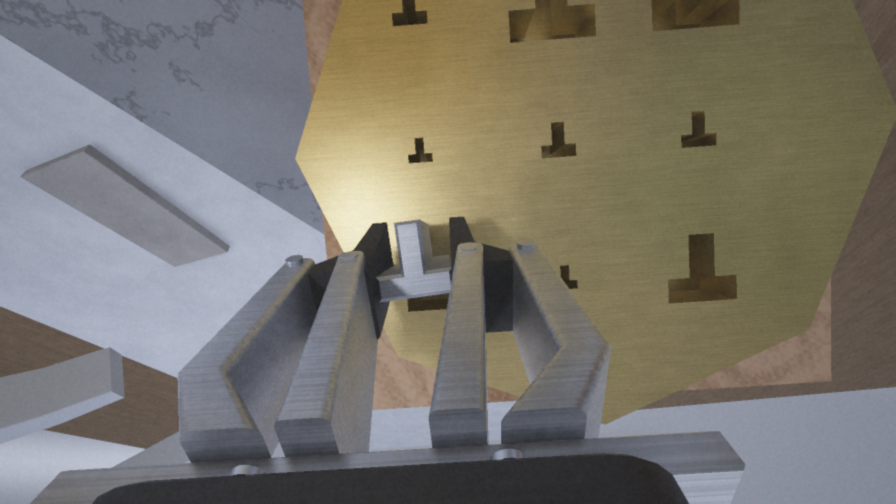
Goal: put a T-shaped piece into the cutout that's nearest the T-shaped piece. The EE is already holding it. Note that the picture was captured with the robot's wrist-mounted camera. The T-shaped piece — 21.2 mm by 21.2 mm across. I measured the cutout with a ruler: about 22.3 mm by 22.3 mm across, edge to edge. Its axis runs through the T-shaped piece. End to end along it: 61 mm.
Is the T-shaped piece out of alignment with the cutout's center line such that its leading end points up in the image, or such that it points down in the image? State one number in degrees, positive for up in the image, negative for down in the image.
-1

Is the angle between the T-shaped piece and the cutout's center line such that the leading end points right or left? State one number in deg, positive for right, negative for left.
-1

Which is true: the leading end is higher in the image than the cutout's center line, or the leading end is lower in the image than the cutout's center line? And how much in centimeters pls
higher, 1.79 cm

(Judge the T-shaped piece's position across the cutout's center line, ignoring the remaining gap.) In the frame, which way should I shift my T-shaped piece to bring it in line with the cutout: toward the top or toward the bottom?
bottom

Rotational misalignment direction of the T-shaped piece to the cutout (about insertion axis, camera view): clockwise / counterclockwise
counterclockwise

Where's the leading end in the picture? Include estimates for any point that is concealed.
[423, 249]

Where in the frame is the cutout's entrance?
[430, 286]

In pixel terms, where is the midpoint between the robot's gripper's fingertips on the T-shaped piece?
[421, 249]

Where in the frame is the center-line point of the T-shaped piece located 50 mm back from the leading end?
[414, 257]

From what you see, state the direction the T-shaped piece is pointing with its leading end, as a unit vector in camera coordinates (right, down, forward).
[-0.01, -0.05, 1.00]

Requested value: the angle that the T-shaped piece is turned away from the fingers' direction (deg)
22 degrees

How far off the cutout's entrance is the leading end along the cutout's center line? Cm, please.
Hard to tell from nearly end-on: about 0.00 to 1.30 cm. A look from the side would help.

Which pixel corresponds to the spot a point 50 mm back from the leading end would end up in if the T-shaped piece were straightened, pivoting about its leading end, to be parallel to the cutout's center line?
[410, 260]

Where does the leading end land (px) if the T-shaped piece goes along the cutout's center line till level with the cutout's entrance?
[425, 248]
